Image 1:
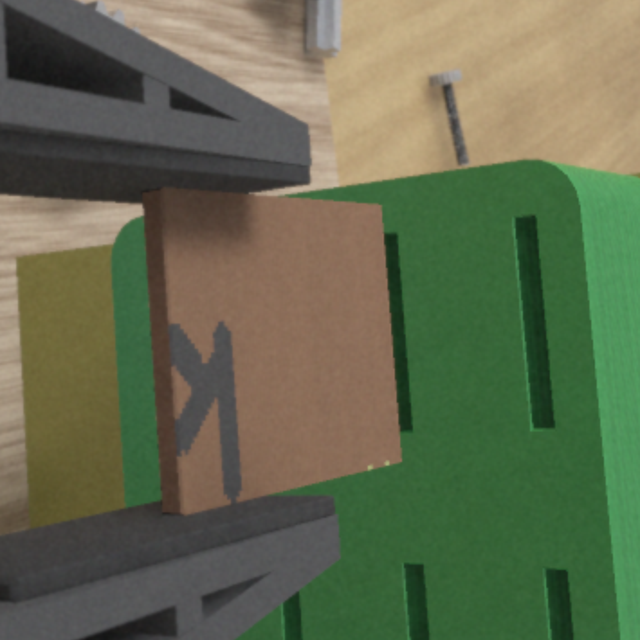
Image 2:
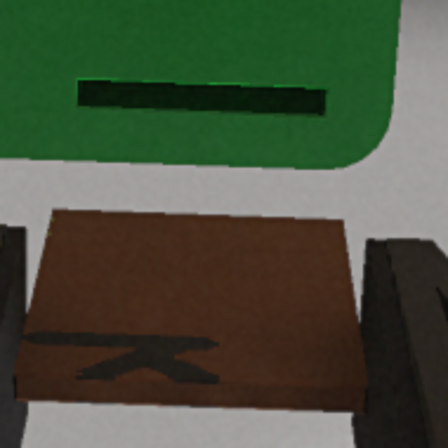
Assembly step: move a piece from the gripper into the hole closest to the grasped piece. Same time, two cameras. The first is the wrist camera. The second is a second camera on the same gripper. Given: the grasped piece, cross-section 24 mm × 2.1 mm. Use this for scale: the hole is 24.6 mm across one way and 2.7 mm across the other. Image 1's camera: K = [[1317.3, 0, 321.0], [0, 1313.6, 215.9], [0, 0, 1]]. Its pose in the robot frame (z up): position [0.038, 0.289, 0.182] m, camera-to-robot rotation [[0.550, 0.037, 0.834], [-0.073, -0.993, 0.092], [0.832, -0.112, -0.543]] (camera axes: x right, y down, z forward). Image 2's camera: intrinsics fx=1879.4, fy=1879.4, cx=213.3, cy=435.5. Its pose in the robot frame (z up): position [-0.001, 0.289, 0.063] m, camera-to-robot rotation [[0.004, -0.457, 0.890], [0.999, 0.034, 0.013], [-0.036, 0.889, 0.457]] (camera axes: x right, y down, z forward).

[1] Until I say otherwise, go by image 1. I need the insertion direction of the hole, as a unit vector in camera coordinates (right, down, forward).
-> [0.55, 0.04, 0.83]
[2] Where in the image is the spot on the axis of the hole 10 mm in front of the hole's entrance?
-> (495, 324)
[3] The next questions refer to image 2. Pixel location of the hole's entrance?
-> (201, 98)
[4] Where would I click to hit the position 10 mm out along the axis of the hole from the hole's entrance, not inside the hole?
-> (200, 129)
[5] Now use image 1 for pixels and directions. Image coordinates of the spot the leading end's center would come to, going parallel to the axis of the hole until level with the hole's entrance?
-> (535, 321)
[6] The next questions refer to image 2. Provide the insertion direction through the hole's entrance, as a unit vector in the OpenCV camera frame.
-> [0.00, -0.46, 0.89]
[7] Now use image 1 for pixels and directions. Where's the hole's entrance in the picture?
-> (533, 322)
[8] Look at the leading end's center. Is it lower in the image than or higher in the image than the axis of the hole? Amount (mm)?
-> 0.0 mm
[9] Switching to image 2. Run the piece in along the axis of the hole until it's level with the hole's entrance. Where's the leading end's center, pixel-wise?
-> (201, 100)
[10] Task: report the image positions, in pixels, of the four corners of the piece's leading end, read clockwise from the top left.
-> (52, 207), (343, 218), (341, 242), (52, 231)
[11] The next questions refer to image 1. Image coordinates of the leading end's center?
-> (382, 332)
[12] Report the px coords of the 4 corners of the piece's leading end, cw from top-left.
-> (363, 207), (382, 204), (402, 461), (383, 461)
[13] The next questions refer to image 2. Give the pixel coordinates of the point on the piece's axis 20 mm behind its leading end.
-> (193, 322)
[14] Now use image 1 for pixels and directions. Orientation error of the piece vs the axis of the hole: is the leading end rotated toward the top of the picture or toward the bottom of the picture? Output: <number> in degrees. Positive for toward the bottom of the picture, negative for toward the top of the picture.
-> -0.2
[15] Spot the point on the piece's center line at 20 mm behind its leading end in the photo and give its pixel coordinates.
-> (257, 342)
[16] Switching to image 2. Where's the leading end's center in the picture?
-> (197, 225)
